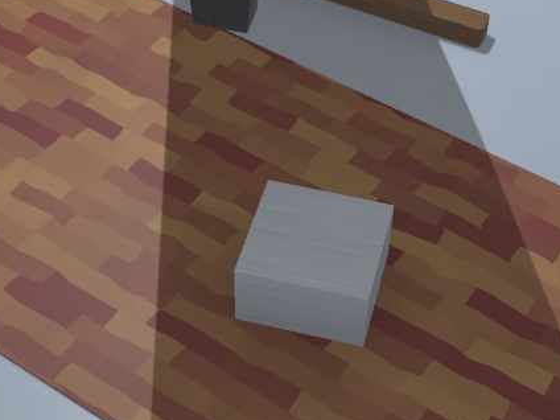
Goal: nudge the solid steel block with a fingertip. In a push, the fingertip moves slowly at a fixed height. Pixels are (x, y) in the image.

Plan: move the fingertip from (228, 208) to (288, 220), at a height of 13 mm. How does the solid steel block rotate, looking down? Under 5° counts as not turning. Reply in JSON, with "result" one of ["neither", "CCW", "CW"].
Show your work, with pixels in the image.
In the image, it goes mostly right.
The center of mass is at (314, 261). Projected to the push's height, it's at (314, 270).
The push's line passes above the center of mass.
Pushing right, above the center of mass, turns it clockwise.
Answer: {"result": "CW"}
